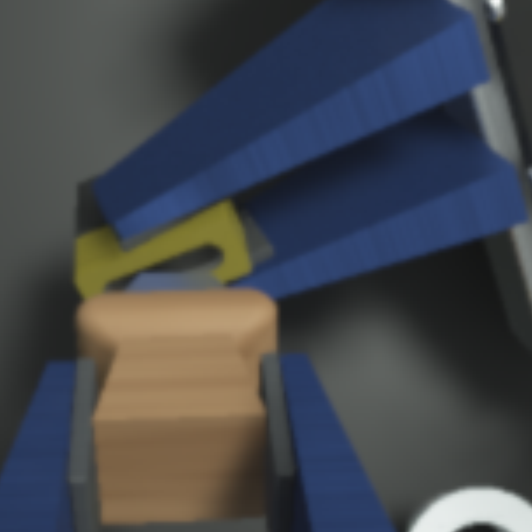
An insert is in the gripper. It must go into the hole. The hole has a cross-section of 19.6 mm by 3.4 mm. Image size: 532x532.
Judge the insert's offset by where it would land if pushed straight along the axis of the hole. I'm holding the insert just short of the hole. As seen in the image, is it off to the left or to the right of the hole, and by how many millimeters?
To the right, 2 mm
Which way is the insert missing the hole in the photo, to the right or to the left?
It's missing it to the right.
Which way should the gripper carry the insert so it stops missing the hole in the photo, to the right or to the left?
It should carry it to the left.
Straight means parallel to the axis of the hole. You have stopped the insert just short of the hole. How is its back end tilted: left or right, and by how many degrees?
Left, 2°
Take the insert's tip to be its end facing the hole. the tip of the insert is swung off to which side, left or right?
right
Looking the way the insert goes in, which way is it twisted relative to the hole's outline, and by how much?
Clockwise, 21°
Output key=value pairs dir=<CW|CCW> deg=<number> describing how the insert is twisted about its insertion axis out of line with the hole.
dir=CW deg=21
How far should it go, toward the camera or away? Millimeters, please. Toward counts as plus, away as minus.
-4 mm
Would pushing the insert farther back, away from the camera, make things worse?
No
